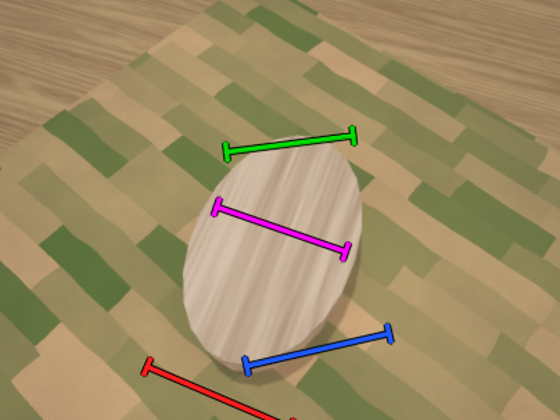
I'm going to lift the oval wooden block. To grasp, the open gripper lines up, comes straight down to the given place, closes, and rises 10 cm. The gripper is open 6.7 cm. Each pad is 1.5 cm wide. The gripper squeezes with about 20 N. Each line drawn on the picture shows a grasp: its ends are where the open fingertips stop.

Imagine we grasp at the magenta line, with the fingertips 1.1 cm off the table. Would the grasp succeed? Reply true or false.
false
